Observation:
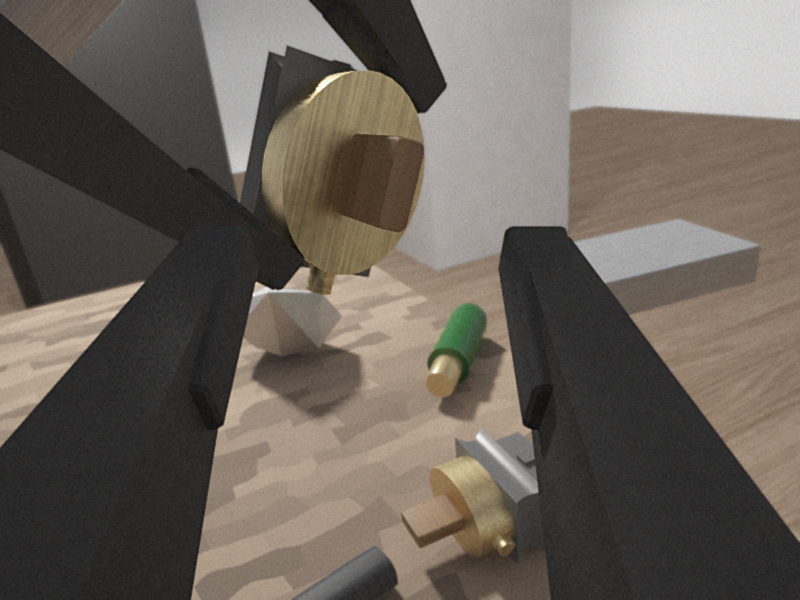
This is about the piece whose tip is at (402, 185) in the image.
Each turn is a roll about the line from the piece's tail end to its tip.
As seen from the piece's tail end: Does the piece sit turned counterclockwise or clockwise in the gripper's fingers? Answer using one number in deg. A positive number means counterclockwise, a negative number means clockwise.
-29
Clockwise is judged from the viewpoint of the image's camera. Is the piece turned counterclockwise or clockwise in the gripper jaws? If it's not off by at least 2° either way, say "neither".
counterclockwise
